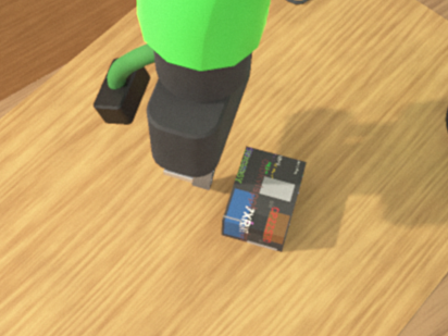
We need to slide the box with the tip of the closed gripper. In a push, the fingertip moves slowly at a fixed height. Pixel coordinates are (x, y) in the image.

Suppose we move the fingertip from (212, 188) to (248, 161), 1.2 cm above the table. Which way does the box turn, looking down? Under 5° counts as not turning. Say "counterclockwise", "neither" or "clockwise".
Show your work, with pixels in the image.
In the image, it goes mostly right.
The center of mass is at (263, 198).
The push's line passes above the center of mass.
Pushing right, above the center of mass, turns it clockwise.
Answer: clockwise
